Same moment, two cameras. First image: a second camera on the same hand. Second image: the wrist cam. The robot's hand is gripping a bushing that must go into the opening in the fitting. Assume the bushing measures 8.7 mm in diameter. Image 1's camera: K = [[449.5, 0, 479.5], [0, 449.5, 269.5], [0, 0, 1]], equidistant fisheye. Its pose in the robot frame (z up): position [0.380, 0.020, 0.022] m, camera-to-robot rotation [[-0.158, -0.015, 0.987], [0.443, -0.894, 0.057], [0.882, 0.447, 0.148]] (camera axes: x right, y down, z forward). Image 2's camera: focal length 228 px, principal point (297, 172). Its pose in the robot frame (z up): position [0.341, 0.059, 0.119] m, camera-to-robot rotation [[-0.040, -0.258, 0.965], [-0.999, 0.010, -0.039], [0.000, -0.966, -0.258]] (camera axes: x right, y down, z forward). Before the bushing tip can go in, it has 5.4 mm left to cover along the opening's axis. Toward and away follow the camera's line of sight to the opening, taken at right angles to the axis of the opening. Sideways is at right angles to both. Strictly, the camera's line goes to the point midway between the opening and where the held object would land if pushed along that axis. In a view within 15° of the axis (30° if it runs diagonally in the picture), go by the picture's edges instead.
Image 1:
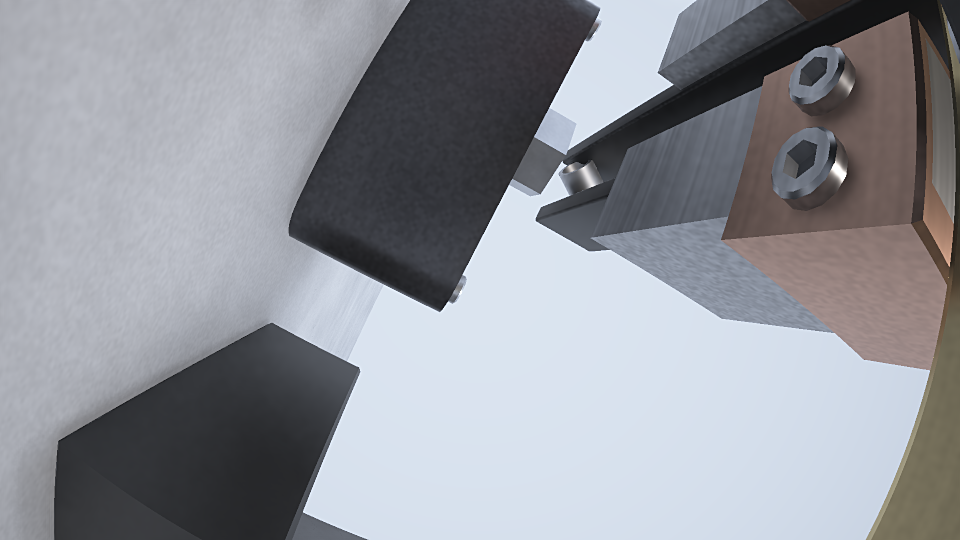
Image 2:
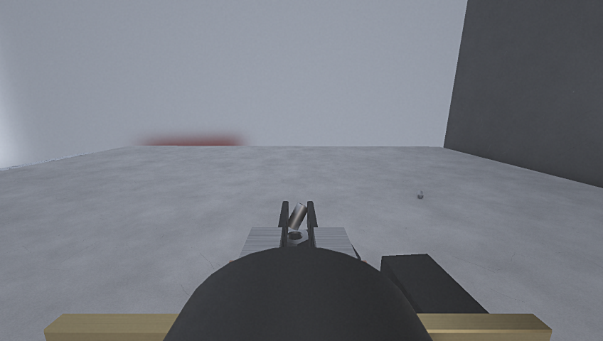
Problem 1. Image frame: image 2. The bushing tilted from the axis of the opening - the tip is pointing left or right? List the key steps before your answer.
Tip at (291, 227)
10 mm back along its center line: (298, 213)
If it were straight, that would be at (291, 213)
The difference has a component of 7.2 px right
At about 1.54 px/mm, that's 7.2 / 1.54 = 4.7 mm
Its tail end leans asin(4.7 / 10) = 28° that way, so its tip points left
So: Left
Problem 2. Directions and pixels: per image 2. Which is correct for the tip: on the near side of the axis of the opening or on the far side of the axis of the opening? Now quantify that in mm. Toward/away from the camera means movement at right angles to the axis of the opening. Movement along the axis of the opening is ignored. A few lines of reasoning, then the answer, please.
Image 2: tip at (291, 227), opening at (295, 235)
Image 1: tip at (575, 166), opening at (552, 161)
Let g be the gap along the axis, d the offset away from image 2's camera, and s the offset to the right in image 2
s ≈ -2.0 mm
In image 2 it looks 5.2 mm out along the axis: 0.86 g + 0.5 d = 5.2
In image 1 it looks 5.1 mm out along the axis: 0.98 g - 0.16 d + 0.06 s = 5.1
Solving: g = 5.5 mm, d = 1.0 mm
So: Far side, 1.0 mm
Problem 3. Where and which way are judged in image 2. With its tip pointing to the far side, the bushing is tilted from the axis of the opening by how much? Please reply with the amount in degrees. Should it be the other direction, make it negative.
-17
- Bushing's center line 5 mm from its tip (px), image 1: (584, 184)
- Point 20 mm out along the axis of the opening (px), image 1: (624, 203)
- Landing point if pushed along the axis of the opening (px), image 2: (291, 234)
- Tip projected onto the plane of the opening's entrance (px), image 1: (555, 154)
